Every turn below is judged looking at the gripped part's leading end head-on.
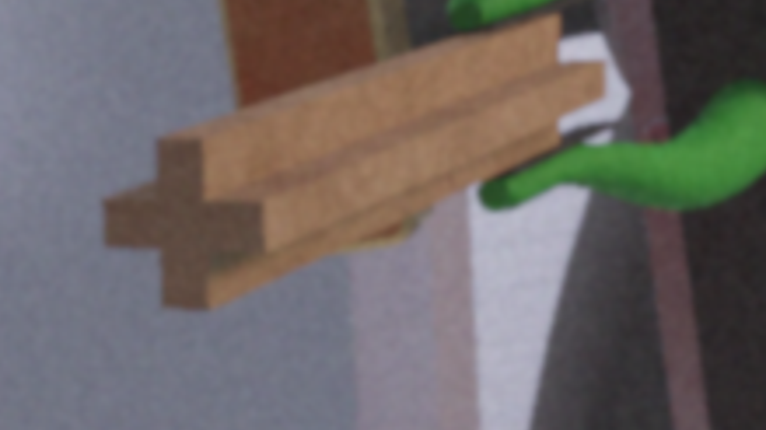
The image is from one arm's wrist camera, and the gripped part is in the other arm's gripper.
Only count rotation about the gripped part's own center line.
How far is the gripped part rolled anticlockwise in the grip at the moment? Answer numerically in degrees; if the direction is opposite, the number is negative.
-8

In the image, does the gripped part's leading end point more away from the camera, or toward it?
toward
